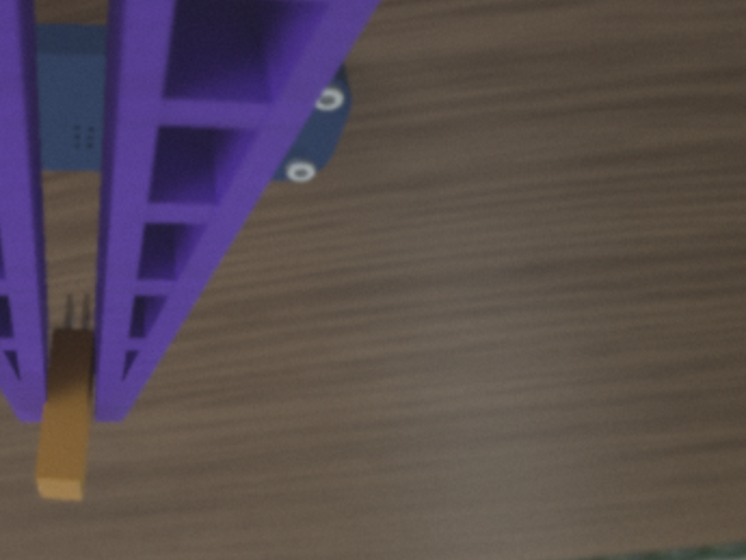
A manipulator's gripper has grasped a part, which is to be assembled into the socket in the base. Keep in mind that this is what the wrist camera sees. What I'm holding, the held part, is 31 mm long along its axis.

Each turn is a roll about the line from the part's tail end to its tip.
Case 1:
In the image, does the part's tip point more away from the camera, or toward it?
away
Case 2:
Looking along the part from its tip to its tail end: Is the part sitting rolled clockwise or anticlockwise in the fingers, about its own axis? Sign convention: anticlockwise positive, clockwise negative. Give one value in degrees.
-4
